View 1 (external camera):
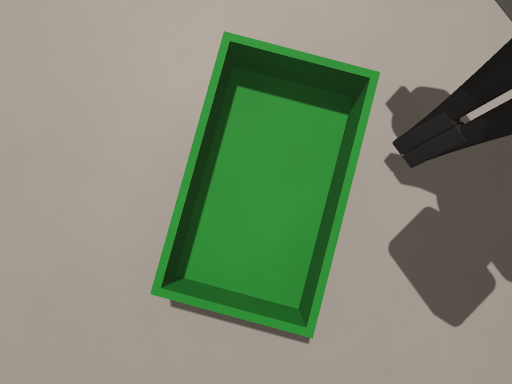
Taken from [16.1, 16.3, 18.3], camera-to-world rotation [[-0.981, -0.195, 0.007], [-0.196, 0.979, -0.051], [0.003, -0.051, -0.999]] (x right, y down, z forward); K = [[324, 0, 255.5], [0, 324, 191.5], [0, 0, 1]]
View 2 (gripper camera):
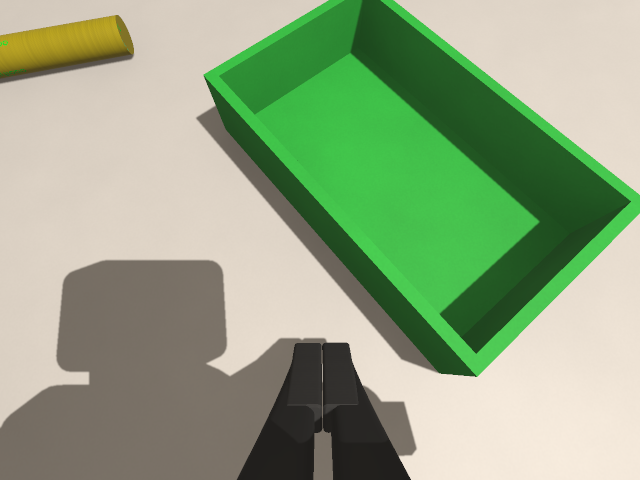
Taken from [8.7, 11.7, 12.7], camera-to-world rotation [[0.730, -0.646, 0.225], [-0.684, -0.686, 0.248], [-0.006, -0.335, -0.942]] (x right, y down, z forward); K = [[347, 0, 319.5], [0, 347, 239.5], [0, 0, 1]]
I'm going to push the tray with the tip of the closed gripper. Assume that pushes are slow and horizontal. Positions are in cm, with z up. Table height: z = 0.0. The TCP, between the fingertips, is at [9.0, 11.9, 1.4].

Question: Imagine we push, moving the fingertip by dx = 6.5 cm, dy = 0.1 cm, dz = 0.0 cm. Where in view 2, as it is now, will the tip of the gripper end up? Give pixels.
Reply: [453, 217]

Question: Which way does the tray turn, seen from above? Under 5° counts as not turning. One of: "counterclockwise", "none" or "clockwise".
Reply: counterclockwise

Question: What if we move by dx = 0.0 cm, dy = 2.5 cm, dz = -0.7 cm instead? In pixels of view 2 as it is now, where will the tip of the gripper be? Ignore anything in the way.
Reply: [271, 297]

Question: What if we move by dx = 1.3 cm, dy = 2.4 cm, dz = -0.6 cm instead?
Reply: [301, 274]

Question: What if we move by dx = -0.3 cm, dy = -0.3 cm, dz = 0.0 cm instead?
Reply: [321, 369]
